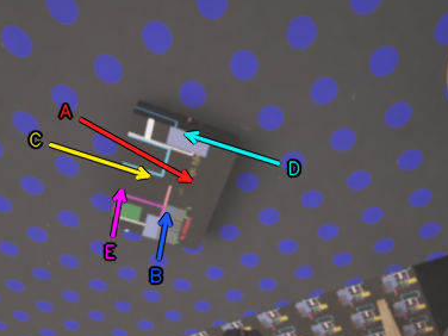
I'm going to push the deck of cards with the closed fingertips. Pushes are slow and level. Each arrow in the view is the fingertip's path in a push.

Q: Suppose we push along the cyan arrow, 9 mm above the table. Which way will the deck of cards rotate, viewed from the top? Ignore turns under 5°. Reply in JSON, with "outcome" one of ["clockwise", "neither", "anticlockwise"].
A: {"outcome": "anticlockwise"}
